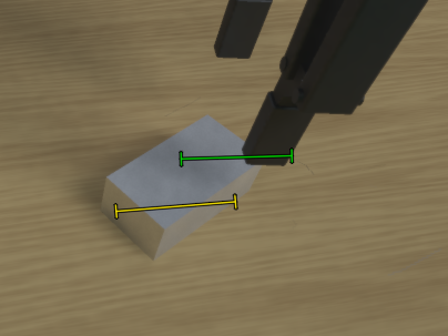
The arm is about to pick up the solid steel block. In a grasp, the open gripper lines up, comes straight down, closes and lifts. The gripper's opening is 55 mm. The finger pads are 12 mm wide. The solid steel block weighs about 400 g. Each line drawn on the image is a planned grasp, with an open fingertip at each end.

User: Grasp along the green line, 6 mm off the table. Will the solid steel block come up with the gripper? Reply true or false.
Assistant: false
